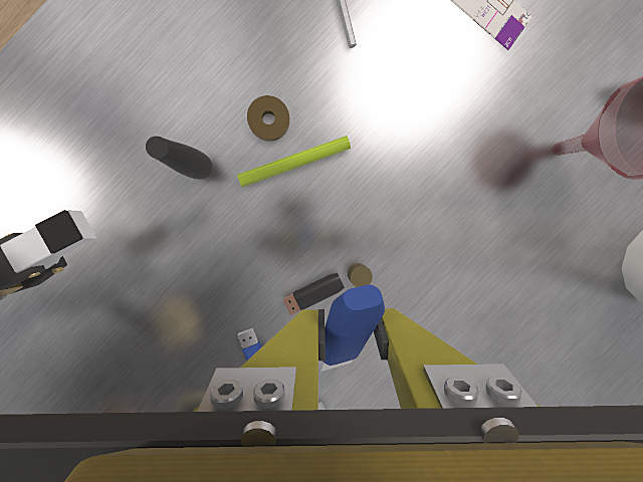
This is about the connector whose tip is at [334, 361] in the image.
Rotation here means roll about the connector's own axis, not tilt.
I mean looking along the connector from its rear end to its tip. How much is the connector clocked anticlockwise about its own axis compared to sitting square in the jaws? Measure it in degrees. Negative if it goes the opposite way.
17

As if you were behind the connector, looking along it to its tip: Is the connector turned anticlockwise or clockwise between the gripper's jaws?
Anticlockwise

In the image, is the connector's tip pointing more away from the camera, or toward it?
Away
